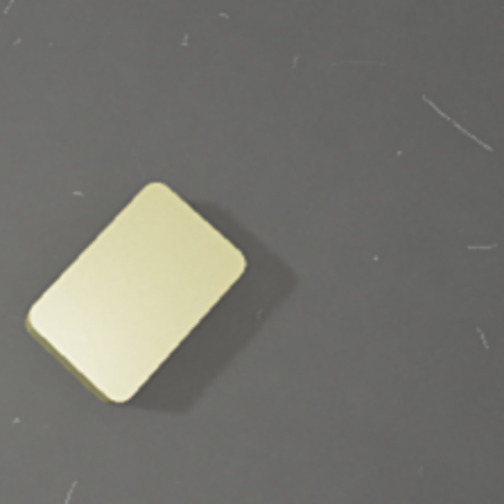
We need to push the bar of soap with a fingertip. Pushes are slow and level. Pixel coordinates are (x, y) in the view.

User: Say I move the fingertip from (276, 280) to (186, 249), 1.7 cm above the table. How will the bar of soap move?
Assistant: It slides, and turns counterclockwise by about 20° (seen from above).
